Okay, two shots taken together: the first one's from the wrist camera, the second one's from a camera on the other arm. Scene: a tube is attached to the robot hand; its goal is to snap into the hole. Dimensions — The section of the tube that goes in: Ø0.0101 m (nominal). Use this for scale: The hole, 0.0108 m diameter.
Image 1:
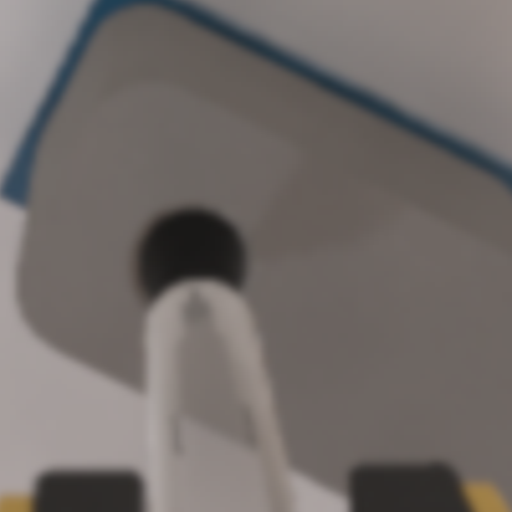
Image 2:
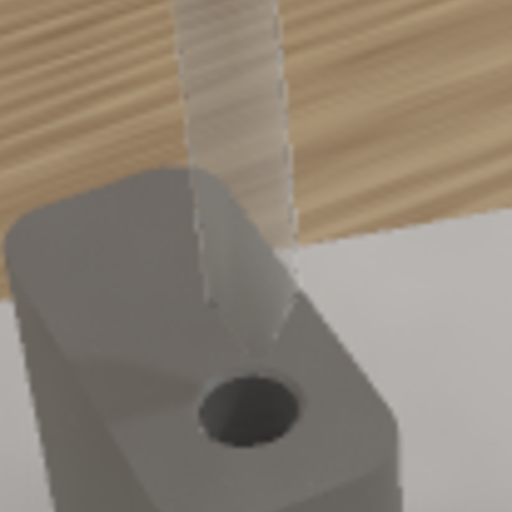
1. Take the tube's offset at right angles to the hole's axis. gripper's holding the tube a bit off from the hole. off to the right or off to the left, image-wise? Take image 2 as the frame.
to the right
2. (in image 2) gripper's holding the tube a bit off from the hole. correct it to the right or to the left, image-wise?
to the left
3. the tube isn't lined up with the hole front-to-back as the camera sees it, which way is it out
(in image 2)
back, away from the camera
